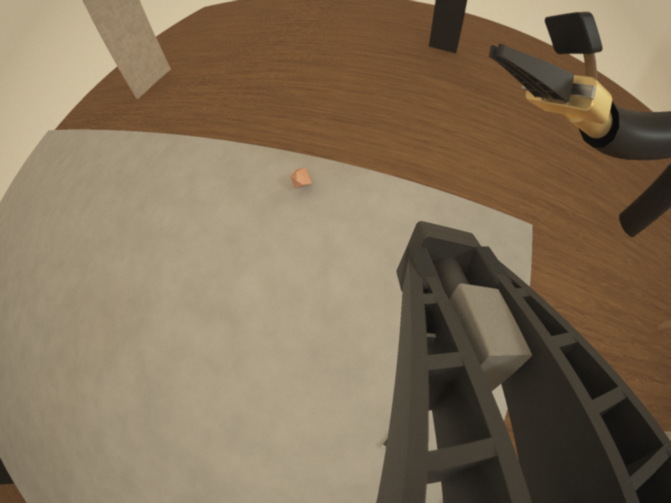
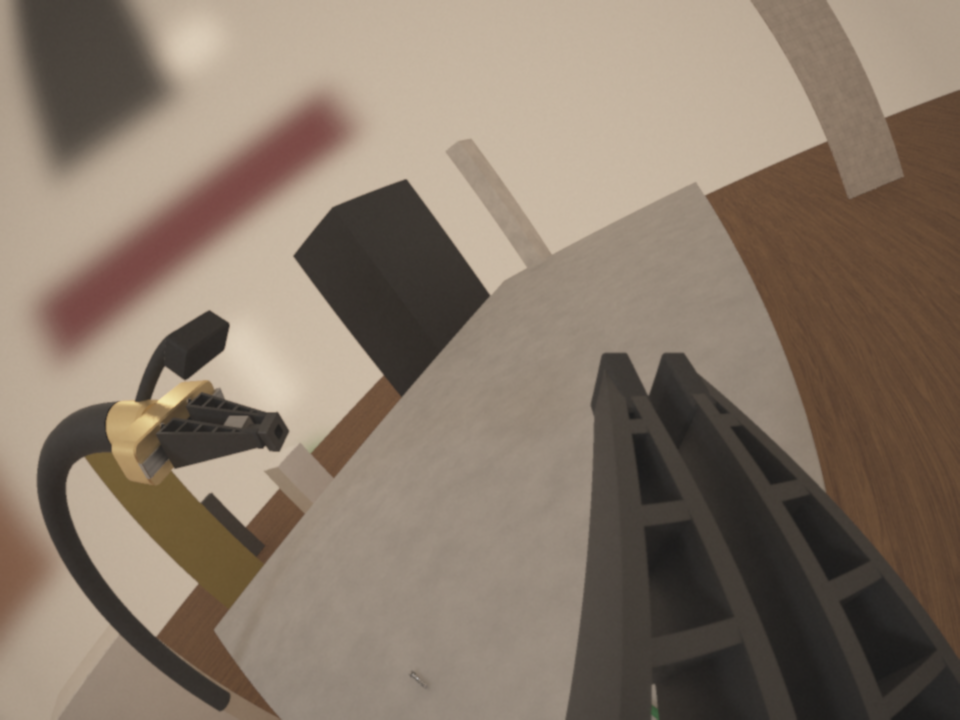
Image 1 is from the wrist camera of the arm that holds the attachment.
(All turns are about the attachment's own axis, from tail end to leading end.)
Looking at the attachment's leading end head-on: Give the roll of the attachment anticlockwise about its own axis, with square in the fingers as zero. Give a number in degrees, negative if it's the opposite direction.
12
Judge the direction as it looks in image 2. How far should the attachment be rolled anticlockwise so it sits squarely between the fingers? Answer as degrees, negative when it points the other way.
-12
